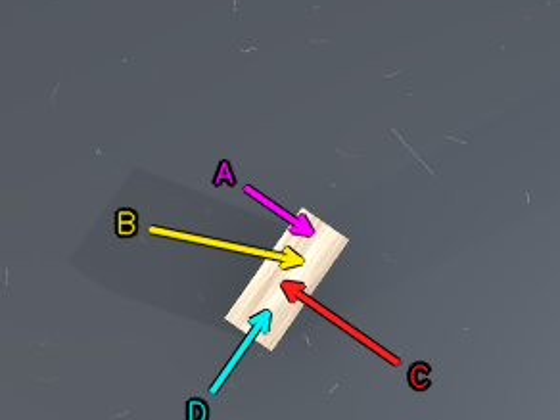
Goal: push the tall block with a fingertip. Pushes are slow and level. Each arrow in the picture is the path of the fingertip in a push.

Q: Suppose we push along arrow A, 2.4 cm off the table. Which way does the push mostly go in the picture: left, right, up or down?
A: right

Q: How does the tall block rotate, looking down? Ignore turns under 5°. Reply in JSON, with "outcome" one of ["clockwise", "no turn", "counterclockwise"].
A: {"outcome": "clockwise"}
